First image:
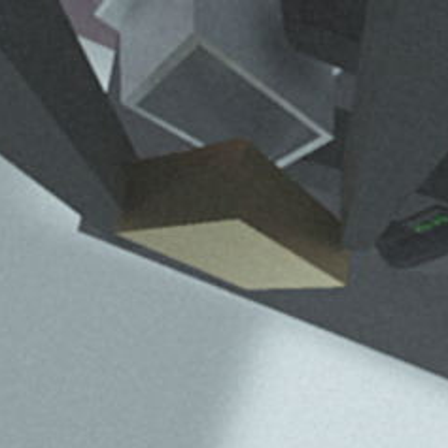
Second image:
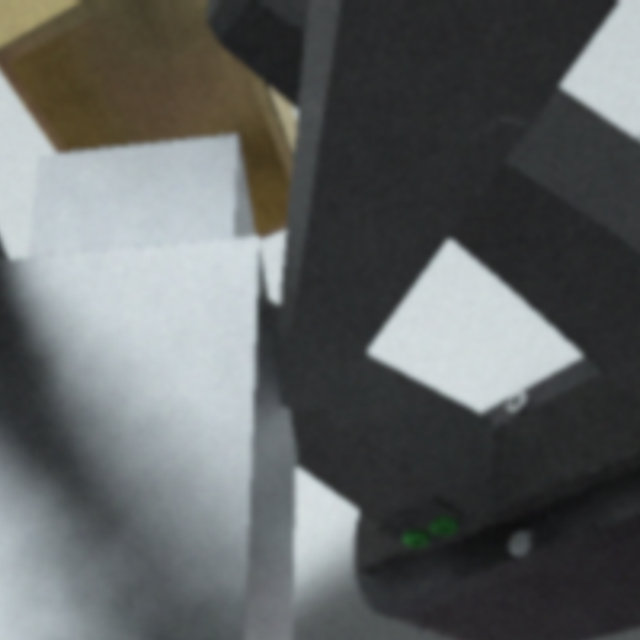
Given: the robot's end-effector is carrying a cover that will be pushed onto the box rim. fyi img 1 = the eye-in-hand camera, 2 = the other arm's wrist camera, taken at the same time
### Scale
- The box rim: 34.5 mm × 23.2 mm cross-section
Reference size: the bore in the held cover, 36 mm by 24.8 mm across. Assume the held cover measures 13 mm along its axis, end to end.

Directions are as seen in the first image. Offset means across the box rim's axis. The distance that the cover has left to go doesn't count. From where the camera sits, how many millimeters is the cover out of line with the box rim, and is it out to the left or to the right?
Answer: 3 mm, to the right
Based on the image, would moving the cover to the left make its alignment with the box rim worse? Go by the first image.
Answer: No
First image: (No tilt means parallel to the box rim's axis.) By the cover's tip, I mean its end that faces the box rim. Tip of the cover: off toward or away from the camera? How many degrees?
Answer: Toward, 7°
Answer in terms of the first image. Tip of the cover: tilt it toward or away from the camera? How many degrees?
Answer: Away, 7°
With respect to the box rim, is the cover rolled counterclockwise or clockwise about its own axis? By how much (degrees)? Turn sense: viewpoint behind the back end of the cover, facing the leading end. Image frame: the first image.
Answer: 13 degrees clockwise
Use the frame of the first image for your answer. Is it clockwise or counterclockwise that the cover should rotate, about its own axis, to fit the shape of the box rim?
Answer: counterclockwise
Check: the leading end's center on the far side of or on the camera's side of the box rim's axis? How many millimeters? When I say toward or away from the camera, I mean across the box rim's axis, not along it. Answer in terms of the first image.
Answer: 2 mm to the far side
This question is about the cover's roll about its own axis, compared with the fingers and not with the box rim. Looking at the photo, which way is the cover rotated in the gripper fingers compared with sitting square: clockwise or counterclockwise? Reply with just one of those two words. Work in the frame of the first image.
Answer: counterclockwise
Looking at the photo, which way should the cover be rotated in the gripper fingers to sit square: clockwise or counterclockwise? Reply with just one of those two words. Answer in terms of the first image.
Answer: clockwise
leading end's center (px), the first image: [248, 199]
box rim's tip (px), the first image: [233, 121]
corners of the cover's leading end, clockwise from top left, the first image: [120, 162], [245, 135], [352, 229], [250, 238]
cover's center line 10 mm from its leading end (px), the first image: [244, 249]
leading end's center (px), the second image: [172, 147]
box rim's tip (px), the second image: [172, 263]
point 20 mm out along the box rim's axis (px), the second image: [179, 135]
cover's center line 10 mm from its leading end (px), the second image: [165, 85]
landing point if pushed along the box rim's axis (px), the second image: [167, 241]
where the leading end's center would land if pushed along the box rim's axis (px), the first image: [248, 130]
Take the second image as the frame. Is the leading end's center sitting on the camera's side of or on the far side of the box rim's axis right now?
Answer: camera's side
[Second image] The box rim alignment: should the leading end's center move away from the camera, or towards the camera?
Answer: away
